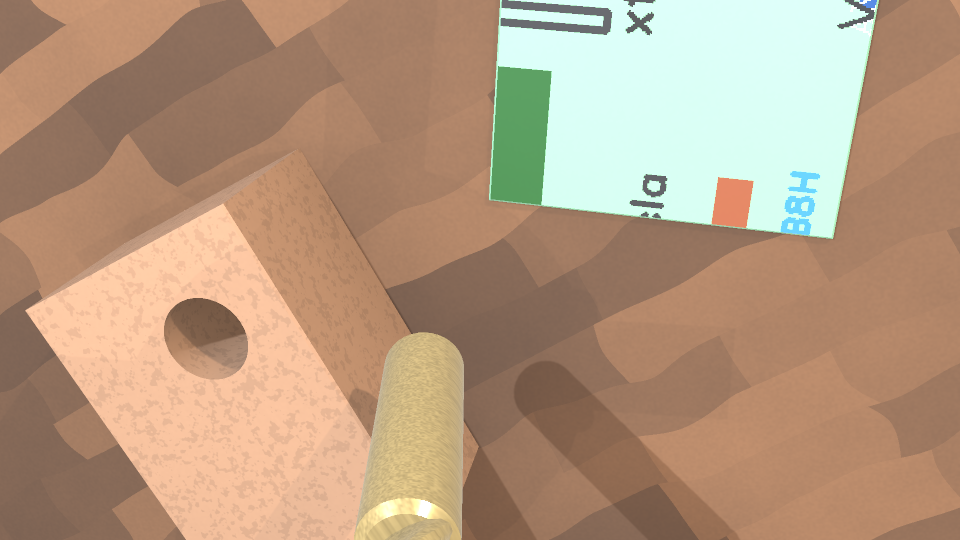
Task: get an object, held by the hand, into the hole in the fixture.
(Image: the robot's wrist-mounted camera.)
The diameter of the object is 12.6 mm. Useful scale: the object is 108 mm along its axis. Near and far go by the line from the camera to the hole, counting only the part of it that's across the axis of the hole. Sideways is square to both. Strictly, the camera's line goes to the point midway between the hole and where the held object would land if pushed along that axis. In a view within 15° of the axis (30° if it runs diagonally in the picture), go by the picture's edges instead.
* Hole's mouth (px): [205, 339]
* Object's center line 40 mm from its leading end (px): [411, 508]
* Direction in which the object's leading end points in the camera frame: [-0.01, -0.36, 0.93]
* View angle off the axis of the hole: 37°
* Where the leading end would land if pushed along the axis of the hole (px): [426, 361]
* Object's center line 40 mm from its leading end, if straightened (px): [345, 509]

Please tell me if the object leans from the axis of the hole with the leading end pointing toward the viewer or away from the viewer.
Away

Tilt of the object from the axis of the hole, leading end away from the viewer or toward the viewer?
Away

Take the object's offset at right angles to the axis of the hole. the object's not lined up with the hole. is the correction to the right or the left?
to the left

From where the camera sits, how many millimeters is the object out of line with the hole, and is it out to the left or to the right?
30.5 mm, to the right
